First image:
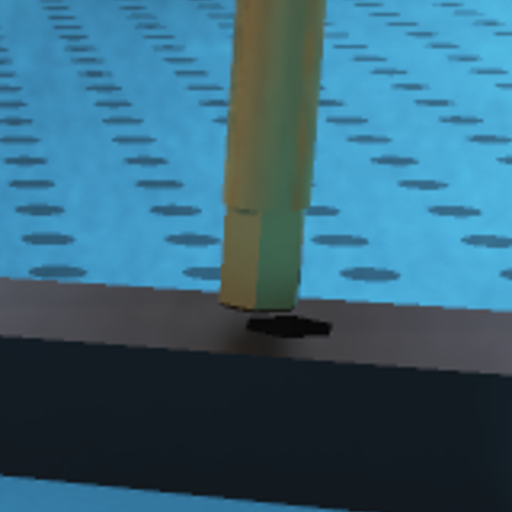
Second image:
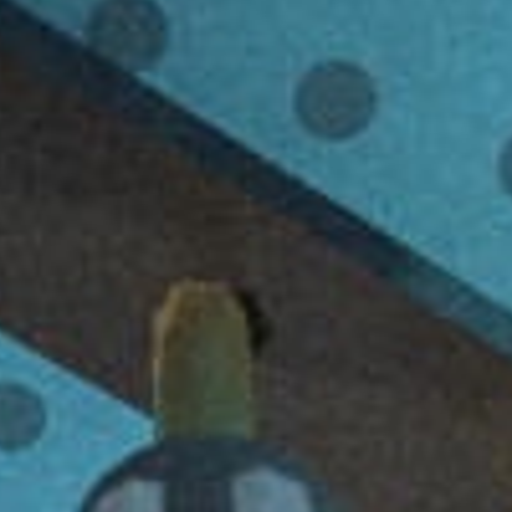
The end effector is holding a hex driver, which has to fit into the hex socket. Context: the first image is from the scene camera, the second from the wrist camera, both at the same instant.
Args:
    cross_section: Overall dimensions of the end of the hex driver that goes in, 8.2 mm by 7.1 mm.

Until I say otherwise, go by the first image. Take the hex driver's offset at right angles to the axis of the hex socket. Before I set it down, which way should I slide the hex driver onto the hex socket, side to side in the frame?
Right

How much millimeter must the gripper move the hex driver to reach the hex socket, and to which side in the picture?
2.9 mm to the right

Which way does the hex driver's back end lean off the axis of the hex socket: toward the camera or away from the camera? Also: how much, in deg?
away, 1°

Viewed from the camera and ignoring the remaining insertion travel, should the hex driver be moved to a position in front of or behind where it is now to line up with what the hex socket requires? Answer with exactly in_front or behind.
in_front

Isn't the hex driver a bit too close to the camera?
No
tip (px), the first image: (258, 305)
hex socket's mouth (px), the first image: (288, 326)
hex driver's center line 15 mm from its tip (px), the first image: (269, 151)
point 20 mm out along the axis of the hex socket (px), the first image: (304, 119)
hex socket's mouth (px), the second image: (224, 330)
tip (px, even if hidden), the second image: (201, 316)
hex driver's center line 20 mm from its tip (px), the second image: (203, 405)
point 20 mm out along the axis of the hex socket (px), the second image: (226, 424)
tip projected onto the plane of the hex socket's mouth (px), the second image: (201, 308)
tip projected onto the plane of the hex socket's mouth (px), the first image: (257, 322)

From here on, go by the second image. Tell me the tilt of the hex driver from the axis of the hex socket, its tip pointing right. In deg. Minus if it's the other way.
-1
